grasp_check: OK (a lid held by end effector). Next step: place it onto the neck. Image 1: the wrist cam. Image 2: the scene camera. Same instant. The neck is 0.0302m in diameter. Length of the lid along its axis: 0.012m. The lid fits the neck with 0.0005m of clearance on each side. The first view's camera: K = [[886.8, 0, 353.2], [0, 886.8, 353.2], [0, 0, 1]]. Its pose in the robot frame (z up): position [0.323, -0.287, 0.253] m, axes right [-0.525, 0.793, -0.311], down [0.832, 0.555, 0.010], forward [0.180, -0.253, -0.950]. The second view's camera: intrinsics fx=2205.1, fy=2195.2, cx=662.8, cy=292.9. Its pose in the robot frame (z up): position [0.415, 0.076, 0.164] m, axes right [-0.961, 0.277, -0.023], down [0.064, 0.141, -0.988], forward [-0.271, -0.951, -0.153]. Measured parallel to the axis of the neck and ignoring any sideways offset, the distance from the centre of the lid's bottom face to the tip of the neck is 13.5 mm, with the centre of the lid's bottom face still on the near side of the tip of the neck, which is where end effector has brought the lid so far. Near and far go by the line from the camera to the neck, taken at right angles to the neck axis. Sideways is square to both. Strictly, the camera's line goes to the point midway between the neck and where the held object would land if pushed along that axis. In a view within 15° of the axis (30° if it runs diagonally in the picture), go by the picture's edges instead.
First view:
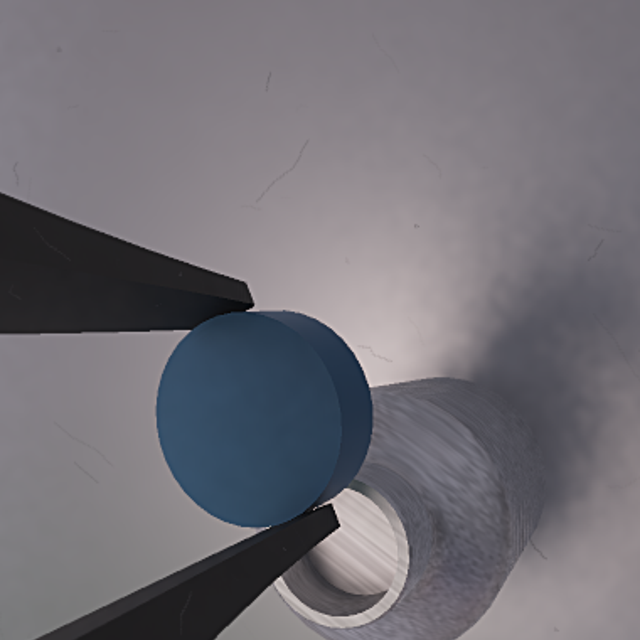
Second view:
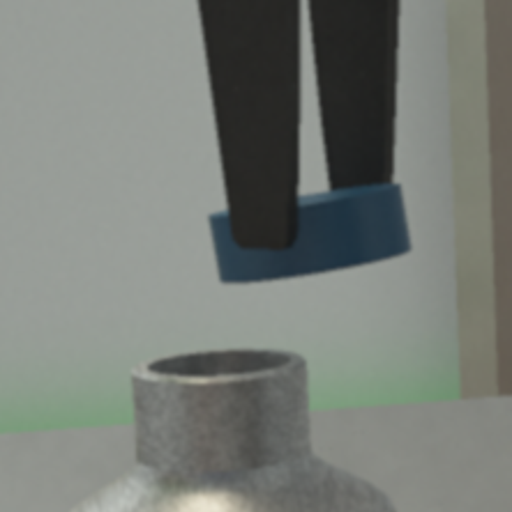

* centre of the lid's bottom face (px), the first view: [281, 410]
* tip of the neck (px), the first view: [335, 551]
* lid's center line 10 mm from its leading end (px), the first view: [252, 418]
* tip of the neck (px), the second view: [219, 363]
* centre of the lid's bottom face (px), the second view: [316, 265]
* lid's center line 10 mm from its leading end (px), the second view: [307, 212]
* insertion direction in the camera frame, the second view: [0.02, 0.99, 0.15]
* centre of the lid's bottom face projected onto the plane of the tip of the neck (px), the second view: [320, 337]
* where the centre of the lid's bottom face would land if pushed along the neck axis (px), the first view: [309, 405]

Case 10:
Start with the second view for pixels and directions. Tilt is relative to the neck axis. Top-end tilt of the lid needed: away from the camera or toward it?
The top end needs tilting 3.2° toward the camera.

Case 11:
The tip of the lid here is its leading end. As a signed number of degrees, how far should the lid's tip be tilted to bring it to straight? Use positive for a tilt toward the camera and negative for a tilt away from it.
-3.2°

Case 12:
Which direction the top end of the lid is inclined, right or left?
It is inclined to the left.

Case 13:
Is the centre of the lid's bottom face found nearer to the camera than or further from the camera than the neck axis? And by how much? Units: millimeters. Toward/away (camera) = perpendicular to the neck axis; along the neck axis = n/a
21.5 mm further
